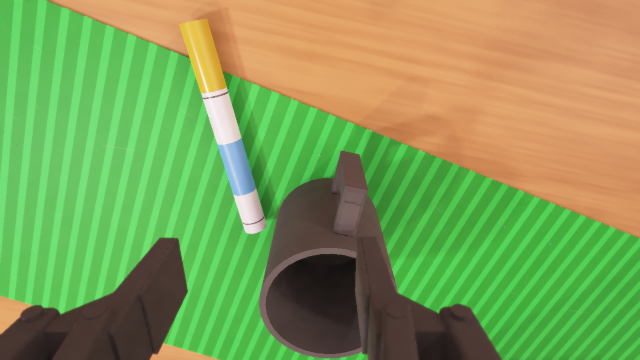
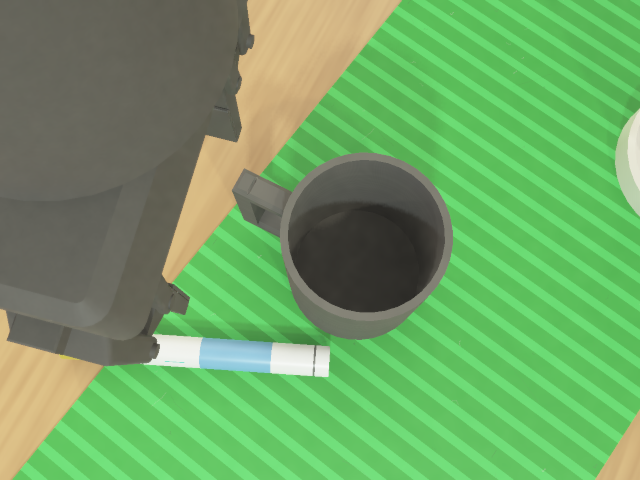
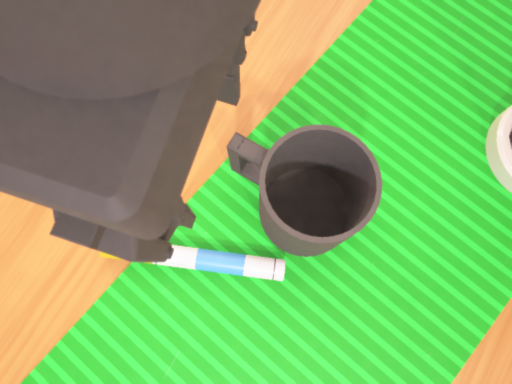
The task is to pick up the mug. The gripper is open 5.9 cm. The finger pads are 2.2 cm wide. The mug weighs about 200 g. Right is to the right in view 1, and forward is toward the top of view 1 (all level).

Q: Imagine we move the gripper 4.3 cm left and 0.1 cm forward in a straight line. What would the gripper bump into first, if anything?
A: Nothing
